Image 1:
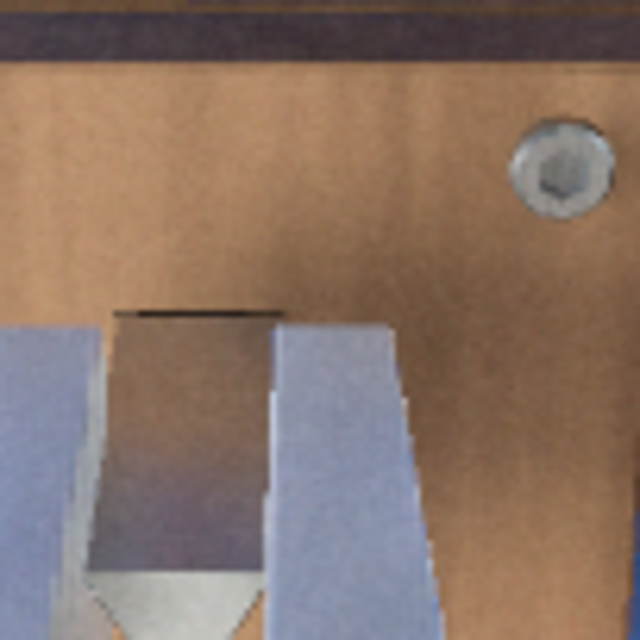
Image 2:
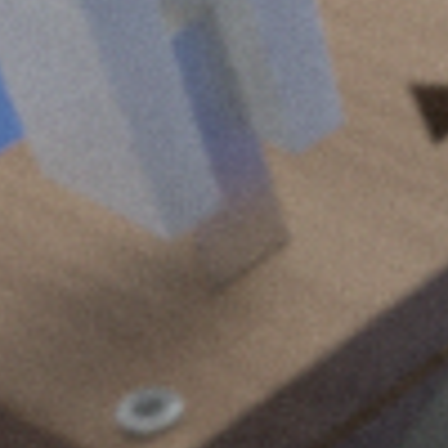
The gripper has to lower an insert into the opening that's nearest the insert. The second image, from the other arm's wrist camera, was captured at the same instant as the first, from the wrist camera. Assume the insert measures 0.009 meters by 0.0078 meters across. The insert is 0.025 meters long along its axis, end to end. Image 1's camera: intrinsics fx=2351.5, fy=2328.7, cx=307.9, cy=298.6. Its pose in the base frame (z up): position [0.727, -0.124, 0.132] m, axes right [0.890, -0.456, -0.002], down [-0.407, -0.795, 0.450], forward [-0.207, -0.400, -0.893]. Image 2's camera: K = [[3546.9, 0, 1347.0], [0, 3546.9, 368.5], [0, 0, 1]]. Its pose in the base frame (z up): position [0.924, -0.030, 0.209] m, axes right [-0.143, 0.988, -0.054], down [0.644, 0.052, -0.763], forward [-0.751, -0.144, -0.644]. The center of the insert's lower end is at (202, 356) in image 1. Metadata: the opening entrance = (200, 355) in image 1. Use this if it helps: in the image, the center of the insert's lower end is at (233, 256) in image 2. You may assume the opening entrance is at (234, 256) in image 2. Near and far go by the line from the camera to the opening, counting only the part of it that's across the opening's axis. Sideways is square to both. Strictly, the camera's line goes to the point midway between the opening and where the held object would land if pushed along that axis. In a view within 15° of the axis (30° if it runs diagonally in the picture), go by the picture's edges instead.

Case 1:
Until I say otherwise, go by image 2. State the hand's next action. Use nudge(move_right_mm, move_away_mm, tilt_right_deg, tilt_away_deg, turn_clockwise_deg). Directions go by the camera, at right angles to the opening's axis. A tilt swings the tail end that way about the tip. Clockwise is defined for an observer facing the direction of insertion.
nudge(0.0, 0.1, 0, 0, 0)
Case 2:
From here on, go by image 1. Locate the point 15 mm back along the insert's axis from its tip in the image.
(189, 499)
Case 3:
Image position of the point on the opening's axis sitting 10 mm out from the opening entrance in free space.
(192, 447)
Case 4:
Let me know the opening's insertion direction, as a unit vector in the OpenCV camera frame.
[0.00, -0.45, 0.89]
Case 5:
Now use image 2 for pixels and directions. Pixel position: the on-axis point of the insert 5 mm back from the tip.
(219, 212)
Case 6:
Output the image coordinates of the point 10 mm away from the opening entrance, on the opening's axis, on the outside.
(205, 167)
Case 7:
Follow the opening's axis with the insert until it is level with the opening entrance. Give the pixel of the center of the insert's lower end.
(233, 257)
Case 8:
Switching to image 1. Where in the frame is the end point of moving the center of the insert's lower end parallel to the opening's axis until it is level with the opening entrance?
(202, 354)
